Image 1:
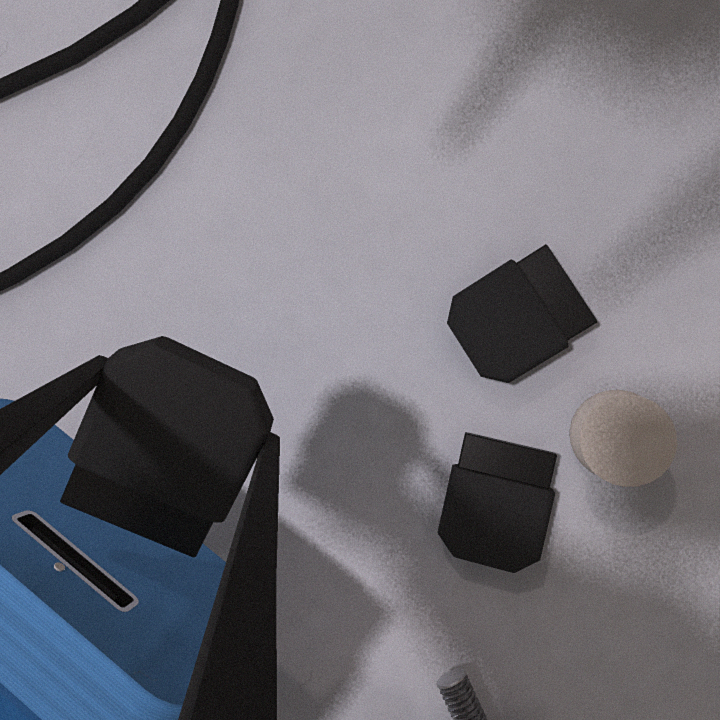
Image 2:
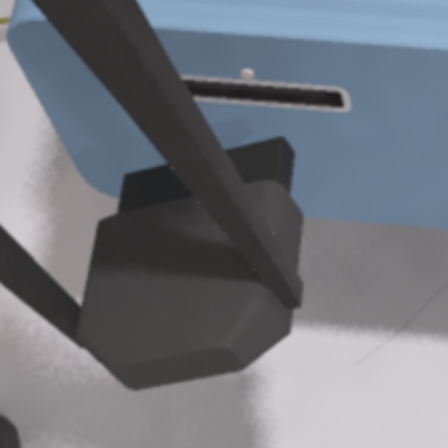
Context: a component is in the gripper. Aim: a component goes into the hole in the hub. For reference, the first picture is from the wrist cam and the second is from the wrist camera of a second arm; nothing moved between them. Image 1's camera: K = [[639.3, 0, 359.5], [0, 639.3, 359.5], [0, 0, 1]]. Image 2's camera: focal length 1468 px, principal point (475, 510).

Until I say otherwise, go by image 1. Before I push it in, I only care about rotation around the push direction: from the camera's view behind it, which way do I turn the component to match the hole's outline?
Clockwise
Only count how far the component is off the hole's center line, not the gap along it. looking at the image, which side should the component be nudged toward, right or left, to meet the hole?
left
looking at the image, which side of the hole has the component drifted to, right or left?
right
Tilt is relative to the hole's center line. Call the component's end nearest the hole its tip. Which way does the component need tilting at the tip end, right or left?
Left
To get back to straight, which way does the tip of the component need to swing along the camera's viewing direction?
Toward the camera
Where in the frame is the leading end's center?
(131, 525)
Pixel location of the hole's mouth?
(75, 559)
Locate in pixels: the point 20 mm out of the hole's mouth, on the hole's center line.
(128, 479)
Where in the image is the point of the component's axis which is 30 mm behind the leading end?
(190, 399)
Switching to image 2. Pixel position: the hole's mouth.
(253, 92)
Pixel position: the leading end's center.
(208, 163)
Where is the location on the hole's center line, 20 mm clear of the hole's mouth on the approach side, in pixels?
(232, 205)
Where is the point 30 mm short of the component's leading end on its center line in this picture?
(184, 323)
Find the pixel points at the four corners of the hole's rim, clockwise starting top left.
(160, 77), (341, 90), (345, 108), (168, 94)
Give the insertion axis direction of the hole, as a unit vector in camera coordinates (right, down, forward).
[0.11, -0.95, 0.30]
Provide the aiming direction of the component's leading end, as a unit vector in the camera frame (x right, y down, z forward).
[0.03, -0.88, 0.47]
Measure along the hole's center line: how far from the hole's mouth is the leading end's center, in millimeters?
12.4 mm
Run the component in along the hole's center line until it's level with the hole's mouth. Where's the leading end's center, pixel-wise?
(221, 94)
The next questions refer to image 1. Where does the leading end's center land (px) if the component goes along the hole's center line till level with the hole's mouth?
(98, 574)
